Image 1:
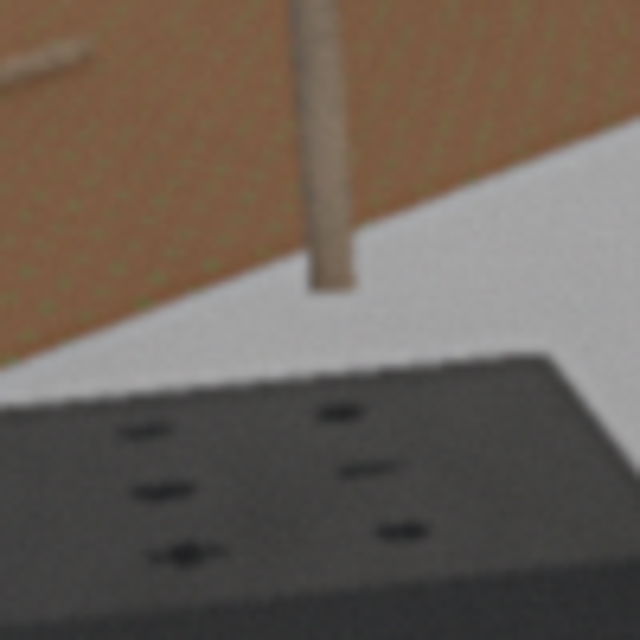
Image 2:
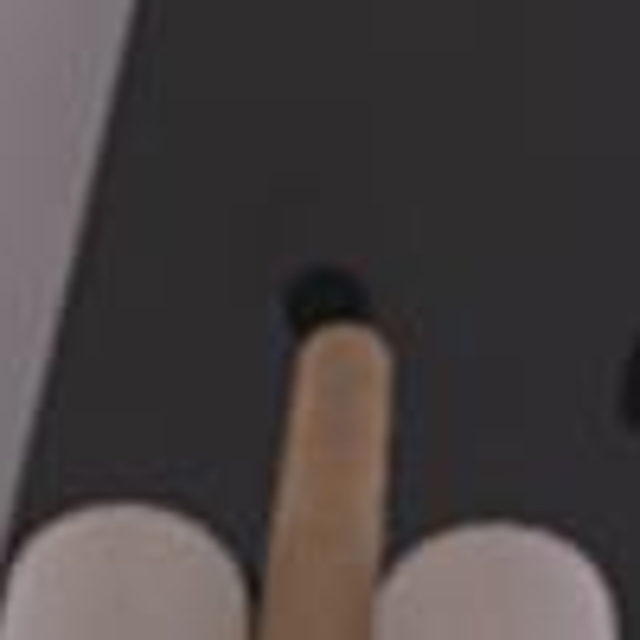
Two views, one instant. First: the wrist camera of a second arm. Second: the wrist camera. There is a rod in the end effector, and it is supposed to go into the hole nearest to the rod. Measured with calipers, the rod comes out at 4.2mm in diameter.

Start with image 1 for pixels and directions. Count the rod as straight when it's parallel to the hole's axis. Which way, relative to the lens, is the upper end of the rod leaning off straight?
Away from the lens
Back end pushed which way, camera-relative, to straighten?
Toward the camera.
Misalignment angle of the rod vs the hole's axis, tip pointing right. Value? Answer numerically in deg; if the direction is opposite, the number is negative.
0
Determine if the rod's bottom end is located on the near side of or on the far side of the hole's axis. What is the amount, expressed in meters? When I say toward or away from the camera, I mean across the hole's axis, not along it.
0.0009 m to the near side
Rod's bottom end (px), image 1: (333, 289)
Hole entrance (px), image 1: (338, 412)
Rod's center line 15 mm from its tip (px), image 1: (320, 117)
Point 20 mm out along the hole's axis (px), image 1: (324, 190)
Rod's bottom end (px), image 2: (344, 366)
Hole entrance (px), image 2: (324, 312)
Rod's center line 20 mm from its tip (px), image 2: (333, 477)
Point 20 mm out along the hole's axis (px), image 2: (327, 410)
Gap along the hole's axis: 0.0114 m
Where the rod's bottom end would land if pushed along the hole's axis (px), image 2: (342, 313)
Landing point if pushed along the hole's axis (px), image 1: (341, 415)
